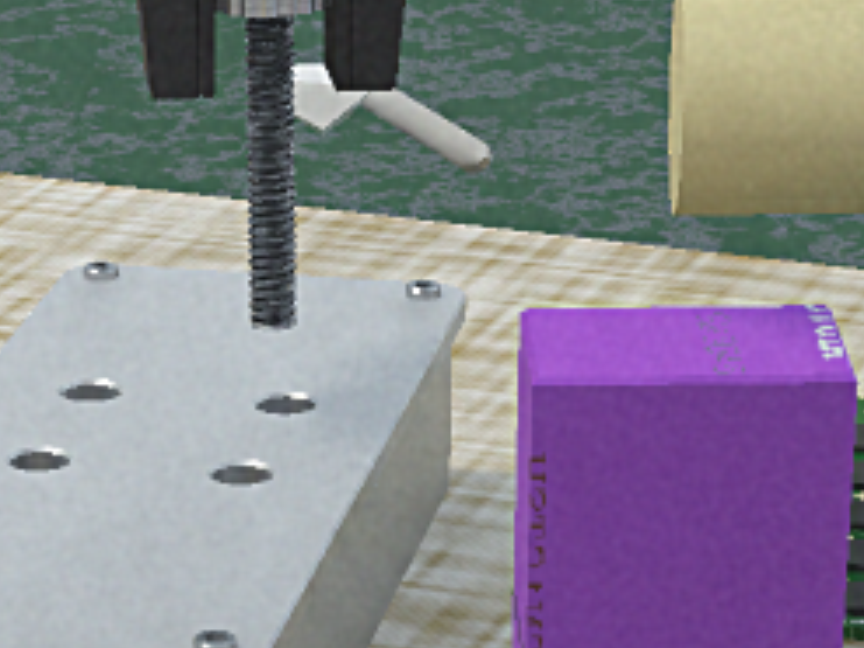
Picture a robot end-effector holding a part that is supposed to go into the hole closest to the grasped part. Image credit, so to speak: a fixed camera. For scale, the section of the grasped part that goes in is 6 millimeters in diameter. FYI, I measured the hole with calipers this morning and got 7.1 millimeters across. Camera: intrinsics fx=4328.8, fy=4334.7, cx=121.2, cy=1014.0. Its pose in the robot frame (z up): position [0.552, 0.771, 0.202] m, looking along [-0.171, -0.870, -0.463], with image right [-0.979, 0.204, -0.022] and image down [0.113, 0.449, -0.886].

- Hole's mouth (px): [285, 402]
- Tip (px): [272, 324]
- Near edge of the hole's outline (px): [285, 413]
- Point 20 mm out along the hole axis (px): [284, 241]
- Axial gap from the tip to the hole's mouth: 9.9 mm
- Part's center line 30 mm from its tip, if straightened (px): [271, 75]
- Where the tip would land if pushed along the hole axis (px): [273, 403]

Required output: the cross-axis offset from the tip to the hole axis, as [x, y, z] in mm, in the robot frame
[-1.5, 0.1, 0.0]

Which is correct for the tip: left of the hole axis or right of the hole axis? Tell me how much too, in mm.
Left, 1.5 mm

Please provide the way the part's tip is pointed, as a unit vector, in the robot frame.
[0.01, 0.05, -1.00]
